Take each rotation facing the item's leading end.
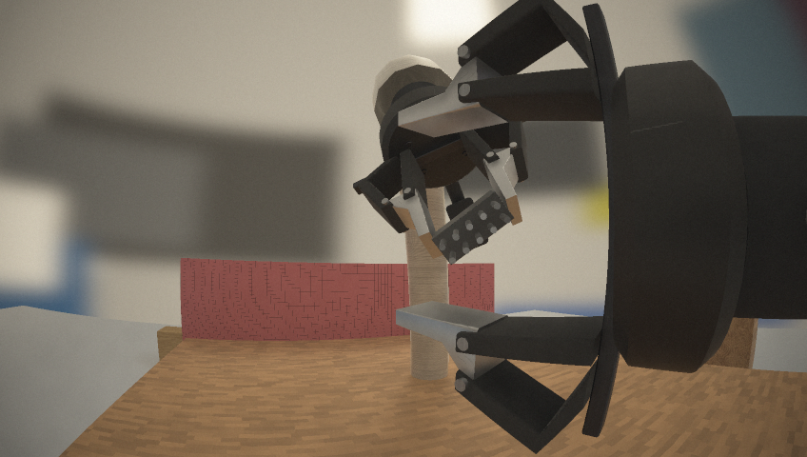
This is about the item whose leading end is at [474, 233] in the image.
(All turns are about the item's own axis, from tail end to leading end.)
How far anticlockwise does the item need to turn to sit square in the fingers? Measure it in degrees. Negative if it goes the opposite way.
-14

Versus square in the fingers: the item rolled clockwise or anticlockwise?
anticlockwise
